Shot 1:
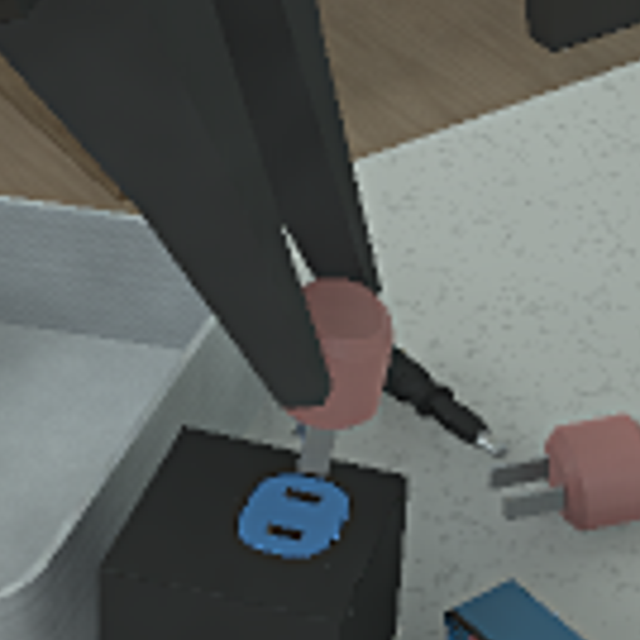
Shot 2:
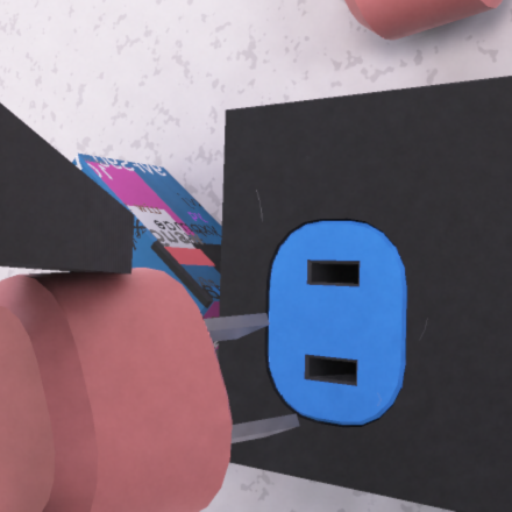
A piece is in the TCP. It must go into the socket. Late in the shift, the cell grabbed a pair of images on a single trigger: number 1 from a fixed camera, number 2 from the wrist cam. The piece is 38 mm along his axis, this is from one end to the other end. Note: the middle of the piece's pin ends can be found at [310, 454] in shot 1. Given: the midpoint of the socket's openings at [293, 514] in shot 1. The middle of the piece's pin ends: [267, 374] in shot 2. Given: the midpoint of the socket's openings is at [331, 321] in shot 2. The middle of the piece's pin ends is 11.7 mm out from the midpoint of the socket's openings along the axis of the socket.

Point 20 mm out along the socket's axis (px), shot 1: [297, 441]
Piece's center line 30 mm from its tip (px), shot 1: [335, 341]
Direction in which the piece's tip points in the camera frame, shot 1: [-0.26, 0.83, 0.50]
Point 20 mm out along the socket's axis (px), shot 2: [232, 321]
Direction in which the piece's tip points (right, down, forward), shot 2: [0.83, -0.01, 0.56]
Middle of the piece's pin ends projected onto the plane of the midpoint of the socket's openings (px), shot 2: [323, 371]
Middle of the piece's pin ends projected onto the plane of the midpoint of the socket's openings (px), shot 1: [308, 496]
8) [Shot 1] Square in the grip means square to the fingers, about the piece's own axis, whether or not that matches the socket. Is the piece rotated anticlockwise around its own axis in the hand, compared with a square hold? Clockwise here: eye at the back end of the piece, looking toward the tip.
Yes
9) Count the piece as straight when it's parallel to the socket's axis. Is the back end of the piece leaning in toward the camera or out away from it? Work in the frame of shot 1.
away
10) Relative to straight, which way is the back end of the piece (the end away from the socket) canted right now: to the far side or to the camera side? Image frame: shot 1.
Far side
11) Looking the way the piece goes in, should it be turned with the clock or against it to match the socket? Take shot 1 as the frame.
With it
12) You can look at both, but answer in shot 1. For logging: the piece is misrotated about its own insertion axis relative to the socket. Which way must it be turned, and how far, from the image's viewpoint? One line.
clockwise 21 degrees
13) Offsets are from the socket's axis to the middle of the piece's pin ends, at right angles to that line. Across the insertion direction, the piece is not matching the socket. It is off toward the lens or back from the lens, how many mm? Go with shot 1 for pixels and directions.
Back from the lens, 6 mm.
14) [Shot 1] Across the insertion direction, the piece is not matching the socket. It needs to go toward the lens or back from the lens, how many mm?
Toward the lens, 6 mm.
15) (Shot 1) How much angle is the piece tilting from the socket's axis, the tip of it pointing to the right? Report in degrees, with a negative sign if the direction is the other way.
-7
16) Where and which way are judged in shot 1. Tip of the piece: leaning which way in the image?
Left
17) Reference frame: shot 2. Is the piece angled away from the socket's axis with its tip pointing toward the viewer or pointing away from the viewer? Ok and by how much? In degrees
Toward, 7°
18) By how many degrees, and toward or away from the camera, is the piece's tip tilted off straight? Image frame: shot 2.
7 degrees, toward the camera.
